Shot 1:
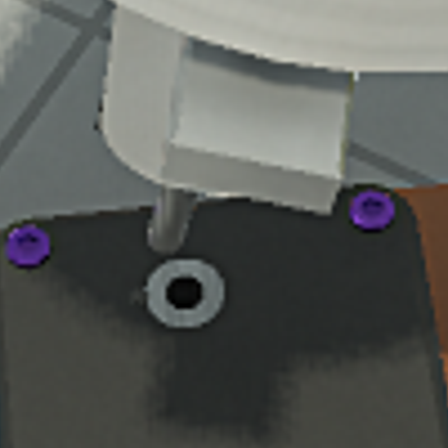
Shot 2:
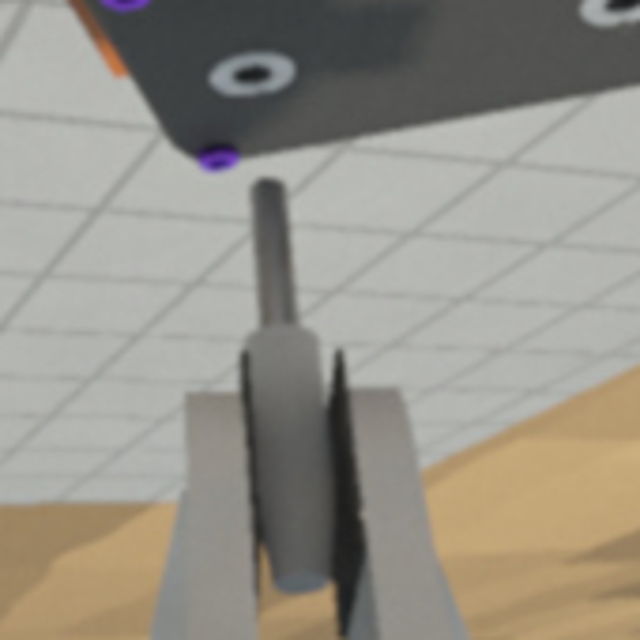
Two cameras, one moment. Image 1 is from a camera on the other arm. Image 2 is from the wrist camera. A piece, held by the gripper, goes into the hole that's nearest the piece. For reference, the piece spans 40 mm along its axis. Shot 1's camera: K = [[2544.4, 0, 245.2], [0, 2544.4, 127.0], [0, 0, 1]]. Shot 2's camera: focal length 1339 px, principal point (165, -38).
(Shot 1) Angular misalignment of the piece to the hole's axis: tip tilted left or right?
left
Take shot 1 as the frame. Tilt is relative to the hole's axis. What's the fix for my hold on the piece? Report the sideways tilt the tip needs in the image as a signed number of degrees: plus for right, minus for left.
11°
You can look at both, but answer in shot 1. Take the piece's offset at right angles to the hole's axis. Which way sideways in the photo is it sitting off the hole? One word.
left
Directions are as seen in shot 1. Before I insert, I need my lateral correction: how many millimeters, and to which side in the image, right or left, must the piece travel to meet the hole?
2 mm, right
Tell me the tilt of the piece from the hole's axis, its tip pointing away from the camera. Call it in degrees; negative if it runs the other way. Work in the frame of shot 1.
-2
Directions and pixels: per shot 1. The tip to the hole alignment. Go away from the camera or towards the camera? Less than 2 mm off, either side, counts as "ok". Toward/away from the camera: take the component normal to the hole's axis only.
ok
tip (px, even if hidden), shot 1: (163, 241)
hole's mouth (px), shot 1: (184, 292)
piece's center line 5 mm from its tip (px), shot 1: (171, 217)
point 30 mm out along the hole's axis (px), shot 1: (176, 154)
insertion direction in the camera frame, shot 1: [0.01, 0.54, 0.84]
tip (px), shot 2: (267, 183)
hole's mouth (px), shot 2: (252, 74)
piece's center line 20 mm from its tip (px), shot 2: (282, 363)
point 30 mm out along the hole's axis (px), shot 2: (290, 352)
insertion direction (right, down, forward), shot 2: [-0.09, -0.83, 0.55]
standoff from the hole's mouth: 12 mm
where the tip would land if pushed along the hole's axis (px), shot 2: (253, 83)
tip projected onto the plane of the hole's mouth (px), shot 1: (167, 292)
